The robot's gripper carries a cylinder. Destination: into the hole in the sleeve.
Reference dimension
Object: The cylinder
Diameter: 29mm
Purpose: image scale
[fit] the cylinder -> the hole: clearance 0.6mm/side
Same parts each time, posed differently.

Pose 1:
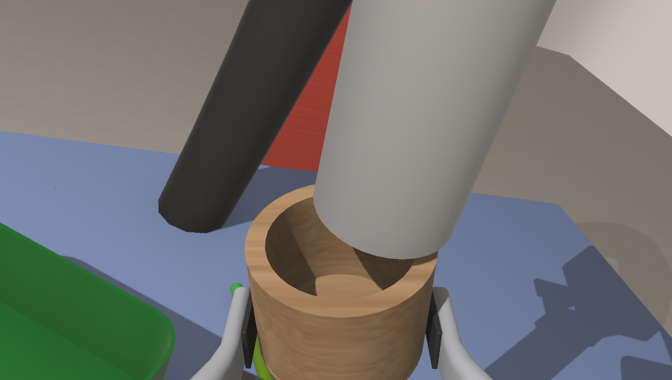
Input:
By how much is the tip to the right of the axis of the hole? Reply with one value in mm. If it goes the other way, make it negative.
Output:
8.4
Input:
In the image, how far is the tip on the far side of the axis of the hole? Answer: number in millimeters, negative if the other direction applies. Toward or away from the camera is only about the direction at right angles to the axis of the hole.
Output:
5.7
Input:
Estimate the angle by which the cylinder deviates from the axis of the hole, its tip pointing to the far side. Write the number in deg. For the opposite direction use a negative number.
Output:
0
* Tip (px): (384, 205)

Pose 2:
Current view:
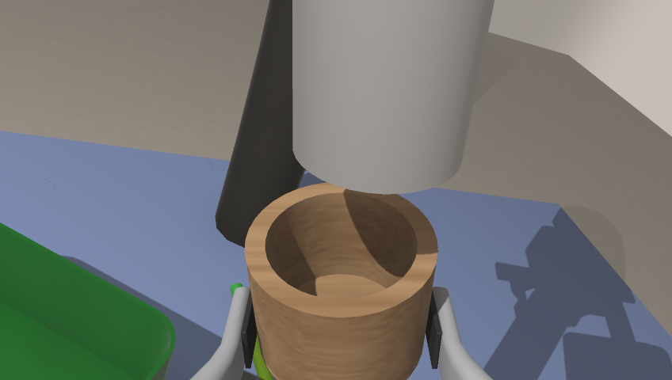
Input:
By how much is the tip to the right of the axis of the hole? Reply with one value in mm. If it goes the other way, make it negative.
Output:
6.2
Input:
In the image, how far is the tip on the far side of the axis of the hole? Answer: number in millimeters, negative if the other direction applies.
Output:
-0.3
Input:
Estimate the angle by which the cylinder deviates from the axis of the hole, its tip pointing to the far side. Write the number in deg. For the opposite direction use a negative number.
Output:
-5
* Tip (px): (377, 147)

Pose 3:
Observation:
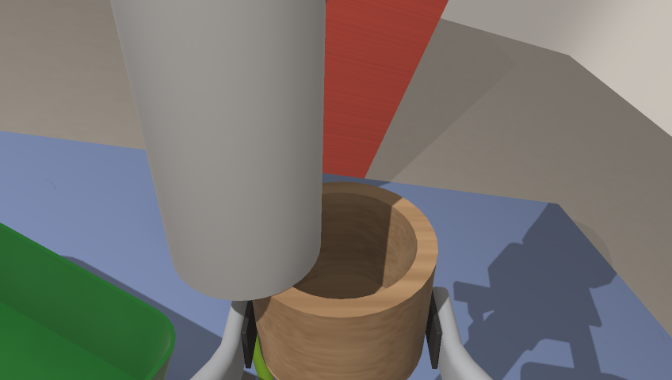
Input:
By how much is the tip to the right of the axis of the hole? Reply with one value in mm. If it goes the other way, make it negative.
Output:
-18.5
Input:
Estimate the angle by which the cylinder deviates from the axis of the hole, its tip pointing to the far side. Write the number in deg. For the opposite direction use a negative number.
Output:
1
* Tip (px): (247, 242)

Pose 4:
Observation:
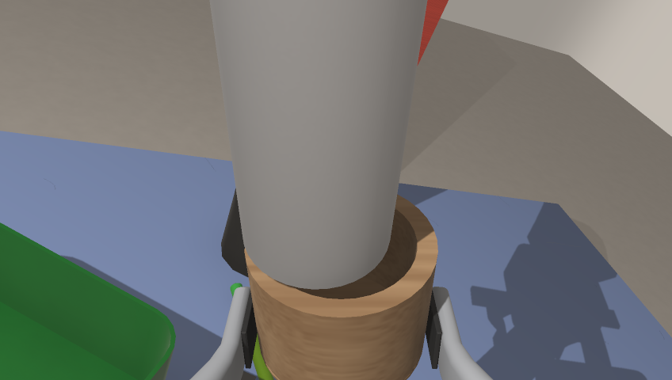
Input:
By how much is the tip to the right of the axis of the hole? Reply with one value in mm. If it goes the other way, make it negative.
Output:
-4.7
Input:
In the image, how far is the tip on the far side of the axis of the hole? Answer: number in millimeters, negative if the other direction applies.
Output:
0.6
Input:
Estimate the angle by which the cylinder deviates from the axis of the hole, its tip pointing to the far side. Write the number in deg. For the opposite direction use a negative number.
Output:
6
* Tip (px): (316, 228)

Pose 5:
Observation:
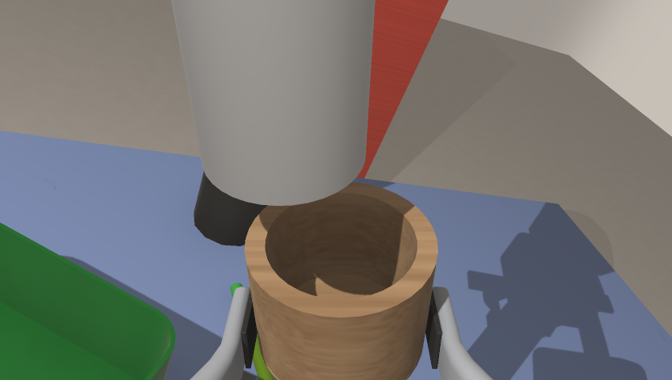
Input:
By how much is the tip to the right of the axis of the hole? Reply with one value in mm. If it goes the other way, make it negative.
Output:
-9.9
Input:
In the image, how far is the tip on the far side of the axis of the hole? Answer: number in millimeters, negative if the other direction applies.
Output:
2.3
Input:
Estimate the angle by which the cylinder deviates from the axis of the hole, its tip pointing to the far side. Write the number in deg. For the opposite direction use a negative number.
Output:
2
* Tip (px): (284, 151)

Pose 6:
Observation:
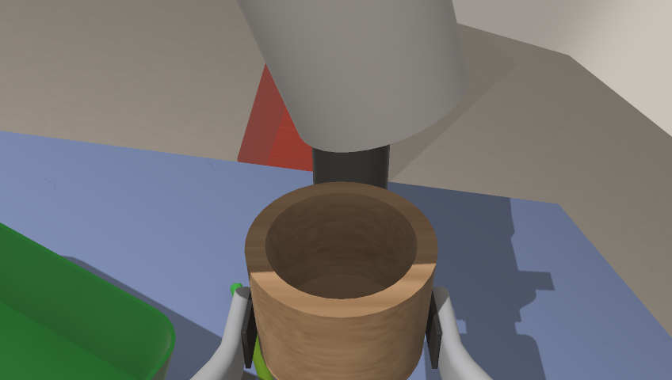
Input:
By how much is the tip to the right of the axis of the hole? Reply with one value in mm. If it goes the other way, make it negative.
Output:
6.3
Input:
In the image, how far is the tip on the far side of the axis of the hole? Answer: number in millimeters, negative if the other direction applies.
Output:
0.9
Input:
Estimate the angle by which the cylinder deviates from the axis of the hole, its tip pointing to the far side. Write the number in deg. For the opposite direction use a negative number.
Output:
0
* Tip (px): (379, 97)

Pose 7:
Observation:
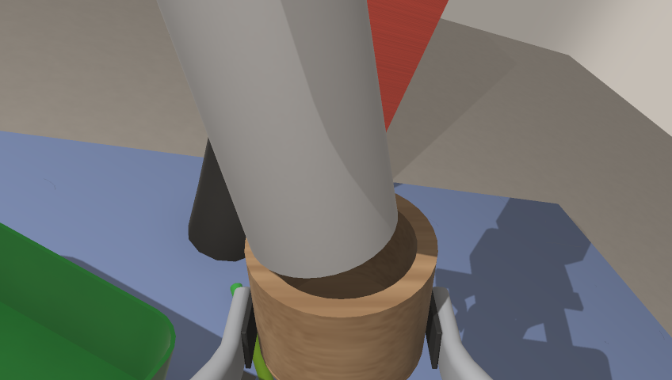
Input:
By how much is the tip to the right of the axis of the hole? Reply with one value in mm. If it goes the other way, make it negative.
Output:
-3.6
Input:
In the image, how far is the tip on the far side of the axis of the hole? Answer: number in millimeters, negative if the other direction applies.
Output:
-0.5
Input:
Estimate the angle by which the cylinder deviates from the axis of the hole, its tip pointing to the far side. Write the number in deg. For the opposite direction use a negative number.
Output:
-2
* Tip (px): (322, 222)

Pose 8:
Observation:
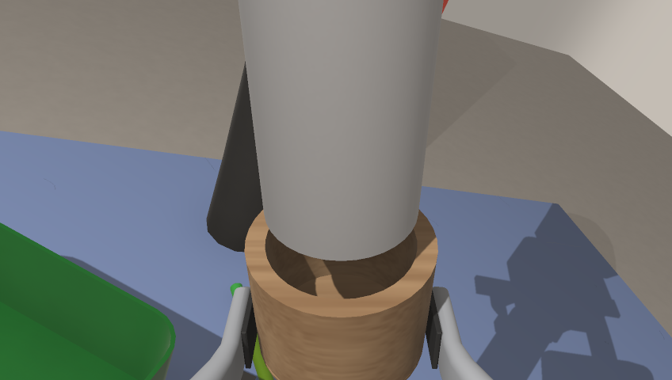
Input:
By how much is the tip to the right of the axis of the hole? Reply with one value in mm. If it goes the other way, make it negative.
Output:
0.0
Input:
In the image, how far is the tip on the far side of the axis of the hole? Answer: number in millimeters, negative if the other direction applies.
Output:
0.0
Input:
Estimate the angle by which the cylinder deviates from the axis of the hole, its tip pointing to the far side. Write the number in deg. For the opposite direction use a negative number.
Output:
0
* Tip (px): (341, 205)
